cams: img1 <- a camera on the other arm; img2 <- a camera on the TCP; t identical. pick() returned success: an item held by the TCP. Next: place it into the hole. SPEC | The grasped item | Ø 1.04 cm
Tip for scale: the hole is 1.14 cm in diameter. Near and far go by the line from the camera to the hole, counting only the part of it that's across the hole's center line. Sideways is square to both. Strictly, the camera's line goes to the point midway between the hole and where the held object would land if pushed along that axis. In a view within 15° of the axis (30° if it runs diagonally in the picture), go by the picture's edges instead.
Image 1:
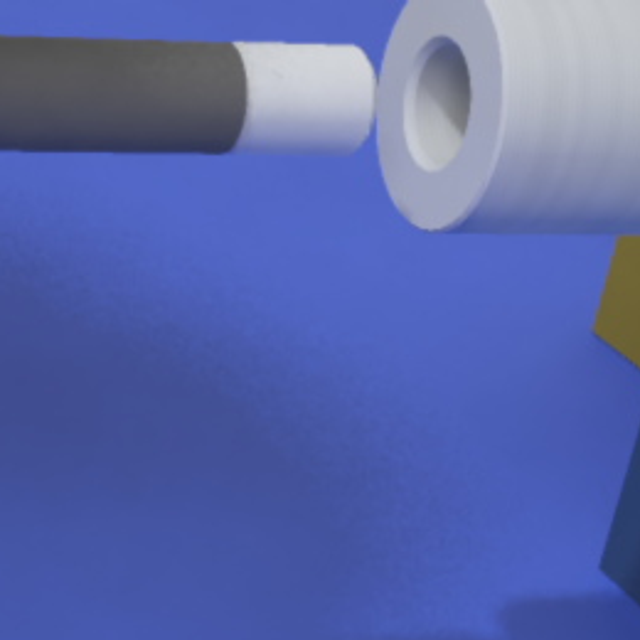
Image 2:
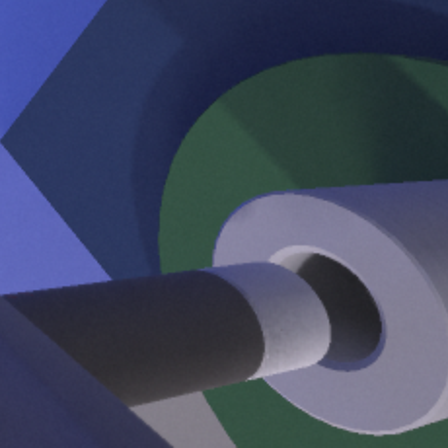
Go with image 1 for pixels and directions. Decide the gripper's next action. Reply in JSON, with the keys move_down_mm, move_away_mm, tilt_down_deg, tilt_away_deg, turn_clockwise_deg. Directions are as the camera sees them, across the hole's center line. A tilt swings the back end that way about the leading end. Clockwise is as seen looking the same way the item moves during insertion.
{"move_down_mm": 0.0, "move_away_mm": -0.2, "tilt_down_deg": 0, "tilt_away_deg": 0, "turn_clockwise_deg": 0}
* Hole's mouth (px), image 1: (436, 104)
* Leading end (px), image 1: (356, 101)
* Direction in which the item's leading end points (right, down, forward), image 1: [0.95, -0.06, 0.32]
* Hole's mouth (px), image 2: (320, 306)
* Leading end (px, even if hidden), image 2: (282, 312)
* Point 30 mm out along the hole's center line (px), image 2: (172, 333)
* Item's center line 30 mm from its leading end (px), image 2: (121, 341)
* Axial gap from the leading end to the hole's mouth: 8.7 mm
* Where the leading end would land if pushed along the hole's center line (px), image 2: (321, 305)
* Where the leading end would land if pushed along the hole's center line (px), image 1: (435, 103)

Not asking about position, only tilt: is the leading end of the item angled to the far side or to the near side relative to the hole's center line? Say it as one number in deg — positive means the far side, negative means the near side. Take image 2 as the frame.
0
